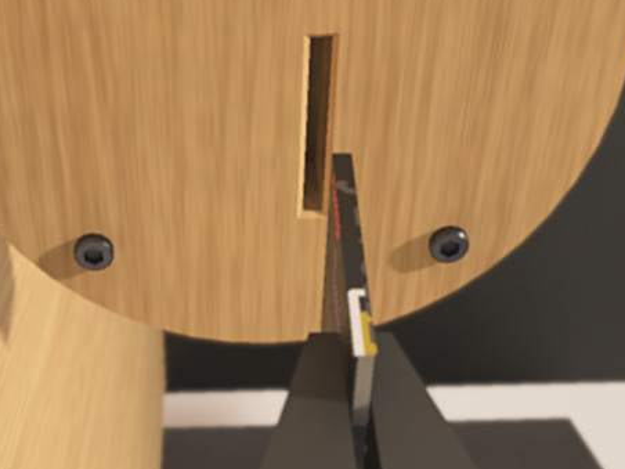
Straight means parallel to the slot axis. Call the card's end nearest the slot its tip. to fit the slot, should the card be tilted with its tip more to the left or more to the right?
left
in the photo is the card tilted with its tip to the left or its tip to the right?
right
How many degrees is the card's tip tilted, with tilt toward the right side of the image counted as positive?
2.0°
